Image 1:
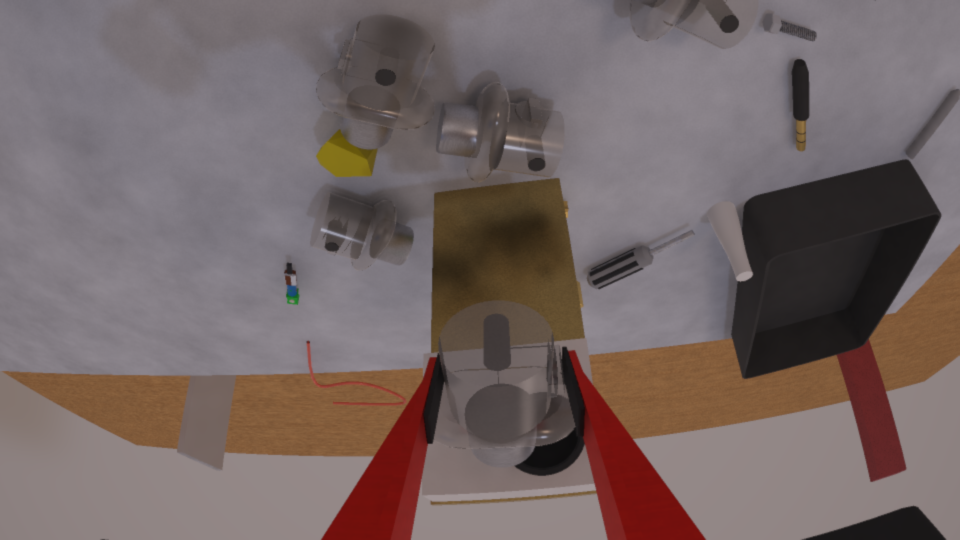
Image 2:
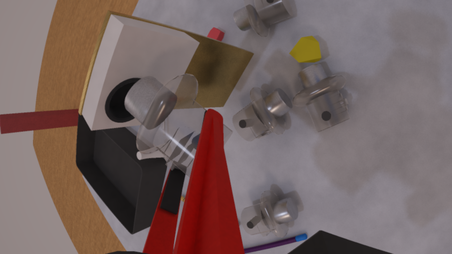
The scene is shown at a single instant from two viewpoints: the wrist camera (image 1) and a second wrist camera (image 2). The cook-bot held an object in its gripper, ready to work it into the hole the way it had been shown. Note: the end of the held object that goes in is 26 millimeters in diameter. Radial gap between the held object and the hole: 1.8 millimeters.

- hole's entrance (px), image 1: (542, 432)
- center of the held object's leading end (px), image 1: (502, 439)
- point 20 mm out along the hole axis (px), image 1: (540, 419)
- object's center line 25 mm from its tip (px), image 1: (500, 403)
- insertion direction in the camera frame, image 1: [0.15, 0.54, 0.83]
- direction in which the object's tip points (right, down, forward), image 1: [0.07, 0.76, 0.65]
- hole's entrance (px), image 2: (129, 101)
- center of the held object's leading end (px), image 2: (139, 92)
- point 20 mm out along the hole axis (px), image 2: (143, 119)
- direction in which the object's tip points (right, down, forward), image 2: [-0.77, -0.63, 0.12]
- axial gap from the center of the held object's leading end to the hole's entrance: 13.1 mm
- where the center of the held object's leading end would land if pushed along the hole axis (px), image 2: (130, 82)
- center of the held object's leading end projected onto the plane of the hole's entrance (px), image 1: (506, 447)
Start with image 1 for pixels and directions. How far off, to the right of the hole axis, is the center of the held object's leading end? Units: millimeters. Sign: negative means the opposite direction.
-15.2
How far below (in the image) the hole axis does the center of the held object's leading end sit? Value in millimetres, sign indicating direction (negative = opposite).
5.6
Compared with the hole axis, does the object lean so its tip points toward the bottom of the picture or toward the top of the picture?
down
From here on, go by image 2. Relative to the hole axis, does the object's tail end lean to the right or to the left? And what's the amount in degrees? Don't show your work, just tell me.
right, 6°
